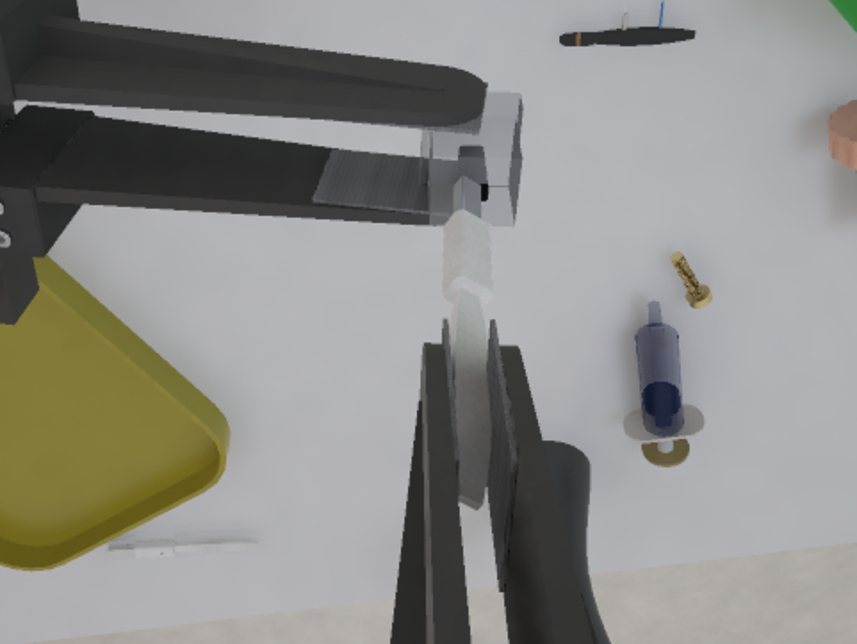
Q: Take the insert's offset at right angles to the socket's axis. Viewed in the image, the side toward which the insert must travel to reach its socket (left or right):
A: Right
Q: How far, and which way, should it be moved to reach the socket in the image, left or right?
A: 1.3 mm right
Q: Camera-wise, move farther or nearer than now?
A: Farther
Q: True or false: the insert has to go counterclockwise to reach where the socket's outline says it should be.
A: True.
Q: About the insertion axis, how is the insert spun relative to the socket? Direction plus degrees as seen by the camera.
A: CW 30.9°
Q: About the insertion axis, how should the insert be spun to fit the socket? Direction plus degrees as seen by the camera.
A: CCW 30.9°
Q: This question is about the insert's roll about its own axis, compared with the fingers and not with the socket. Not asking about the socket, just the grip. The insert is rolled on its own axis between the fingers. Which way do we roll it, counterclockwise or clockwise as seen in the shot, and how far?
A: Counterclockwise, 30.9°
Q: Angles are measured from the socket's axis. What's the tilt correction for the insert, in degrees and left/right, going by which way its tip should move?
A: 2.6° left
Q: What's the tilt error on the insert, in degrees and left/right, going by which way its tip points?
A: 2.6° right
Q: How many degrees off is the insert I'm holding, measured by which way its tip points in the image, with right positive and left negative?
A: 2.6°
